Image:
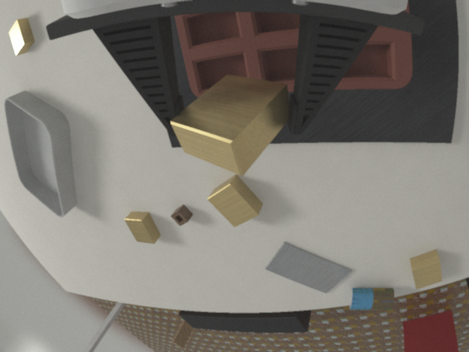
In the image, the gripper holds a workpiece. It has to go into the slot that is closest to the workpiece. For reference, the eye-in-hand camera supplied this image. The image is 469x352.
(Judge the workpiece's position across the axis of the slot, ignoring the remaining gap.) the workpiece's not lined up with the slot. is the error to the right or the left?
to the left

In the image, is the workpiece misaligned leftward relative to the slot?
Yes

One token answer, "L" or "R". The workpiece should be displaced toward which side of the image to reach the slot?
R

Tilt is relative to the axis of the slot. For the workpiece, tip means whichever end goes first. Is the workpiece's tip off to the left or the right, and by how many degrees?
The right, 19°

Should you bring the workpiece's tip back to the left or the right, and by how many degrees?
The left, 19°

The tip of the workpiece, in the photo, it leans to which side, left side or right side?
right

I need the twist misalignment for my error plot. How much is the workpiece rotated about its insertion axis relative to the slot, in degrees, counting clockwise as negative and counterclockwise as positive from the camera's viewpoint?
-7°

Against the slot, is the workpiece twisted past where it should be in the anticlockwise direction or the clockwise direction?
clockwise

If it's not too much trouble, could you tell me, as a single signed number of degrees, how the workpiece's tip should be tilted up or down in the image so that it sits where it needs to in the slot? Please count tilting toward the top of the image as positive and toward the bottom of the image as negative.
-20°

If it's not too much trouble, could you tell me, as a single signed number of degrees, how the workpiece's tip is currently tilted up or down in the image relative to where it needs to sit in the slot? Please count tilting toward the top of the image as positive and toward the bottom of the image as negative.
+20°

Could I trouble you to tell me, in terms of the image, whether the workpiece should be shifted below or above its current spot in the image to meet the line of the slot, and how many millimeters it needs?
Above, 7.8 mm

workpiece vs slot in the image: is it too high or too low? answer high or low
low
